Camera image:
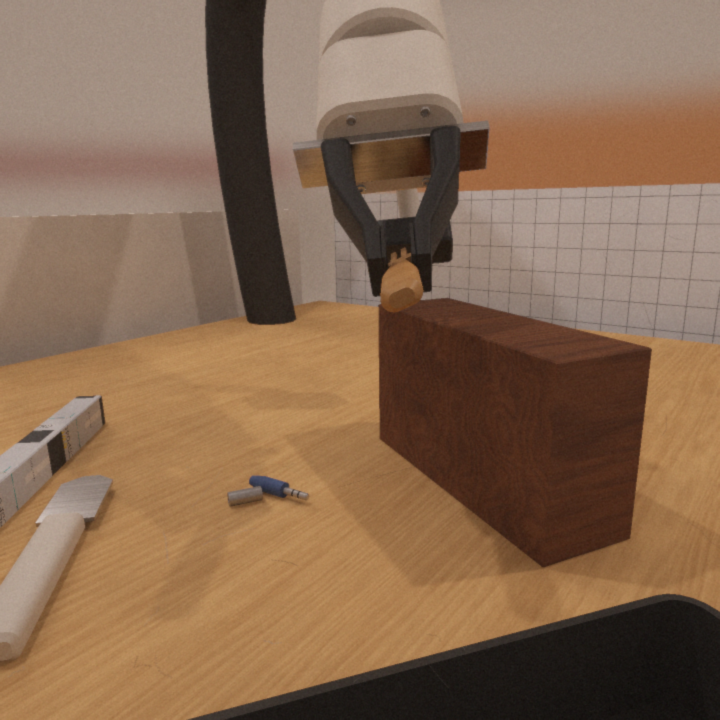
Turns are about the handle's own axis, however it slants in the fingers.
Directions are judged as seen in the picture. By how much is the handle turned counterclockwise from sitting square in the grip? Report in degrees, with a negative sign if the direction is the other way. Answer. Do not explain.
19.9
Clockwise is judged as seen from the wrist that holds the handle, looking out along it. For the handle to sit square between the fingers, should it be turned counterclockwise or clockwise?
counterclockwise
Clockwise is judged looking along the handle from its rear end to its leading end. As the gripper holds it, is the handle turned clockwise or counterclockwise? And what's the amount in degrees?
clockwise, 19.9°
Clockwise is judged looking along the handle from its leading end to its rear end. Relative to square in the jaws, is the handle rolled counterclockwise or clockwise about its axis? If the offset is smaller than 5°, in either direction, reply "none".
counterclockwise
